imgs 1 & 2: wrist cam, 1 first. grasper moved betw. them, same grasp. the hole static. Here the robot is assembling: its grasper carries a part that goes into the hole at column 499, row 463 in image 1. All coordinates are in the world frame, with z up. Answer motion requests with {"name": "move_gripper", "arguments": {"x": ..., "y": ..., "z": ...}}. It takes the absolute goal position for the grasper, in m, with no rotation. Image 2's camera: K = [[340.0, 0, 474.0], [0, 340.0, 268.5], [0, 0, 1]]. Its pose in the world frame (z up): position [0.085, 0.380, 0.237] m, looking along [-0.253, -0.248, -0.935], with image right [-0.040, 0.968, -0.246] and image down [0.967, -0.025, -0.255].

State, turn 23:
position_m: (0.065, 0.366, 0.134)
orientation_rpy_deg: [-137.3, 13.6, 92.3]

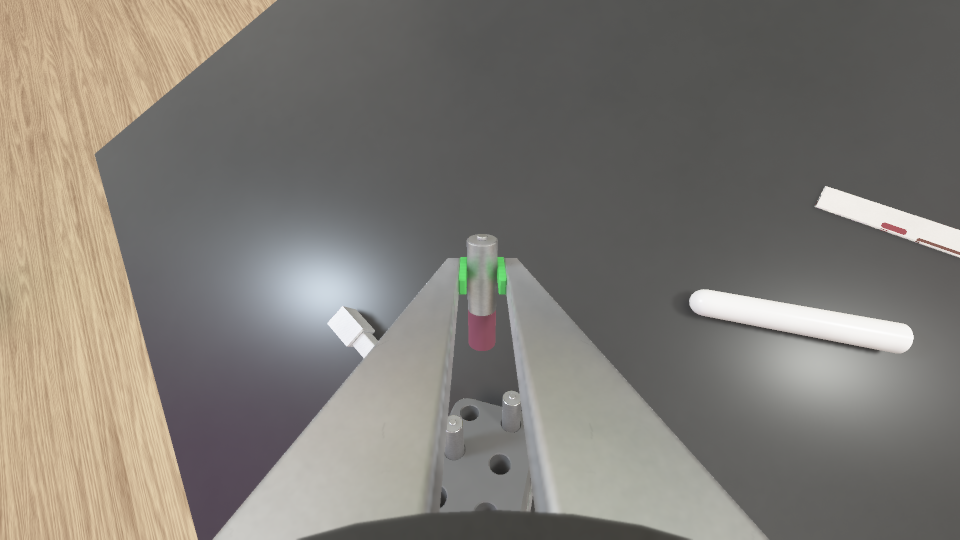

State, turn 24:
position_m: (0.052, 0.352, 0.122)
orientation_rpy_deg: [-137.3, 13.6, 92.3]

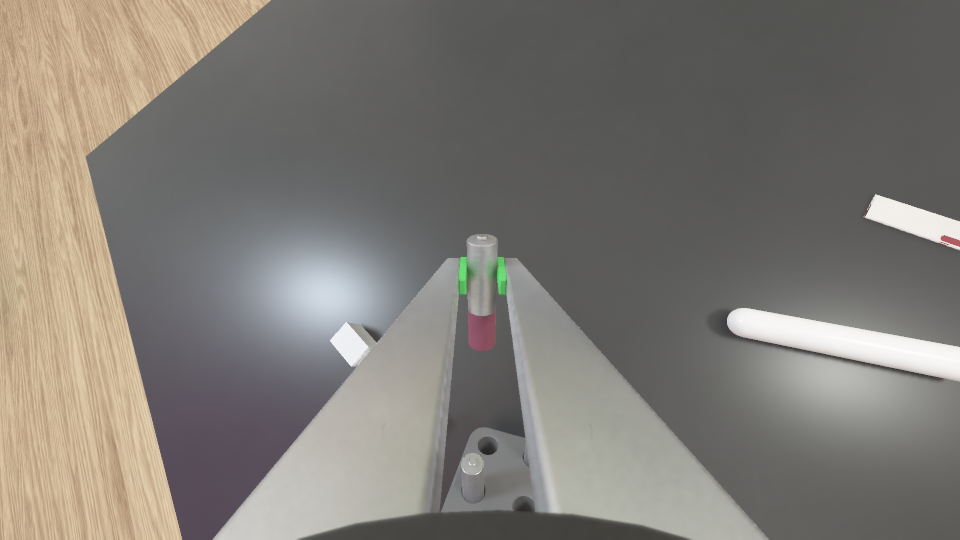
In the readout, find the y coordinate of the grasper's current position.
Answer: 0.352 m

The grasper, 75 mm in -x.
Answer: {"name": "move_gripper", "arguments": {"x": -0.023, "y": 0.352, "z": 0.122}}

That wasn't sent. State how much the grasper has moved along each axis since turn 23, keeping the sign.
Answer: (-0.013, -0.014, -0.012)
